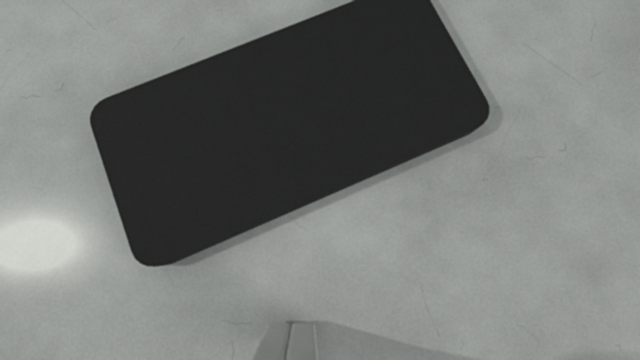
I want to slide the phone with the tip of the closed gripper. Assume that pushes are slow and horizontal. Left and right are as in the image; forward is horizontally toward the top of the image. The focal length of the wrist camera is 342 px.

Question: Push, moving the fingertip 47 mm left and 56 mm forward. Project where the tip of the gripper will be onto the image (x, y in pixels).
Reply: [164, 174]

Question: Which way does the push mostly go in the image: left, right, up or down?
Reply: up

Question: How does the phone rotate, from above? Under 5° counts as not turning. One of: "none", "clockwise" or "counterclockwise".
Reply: clockwise
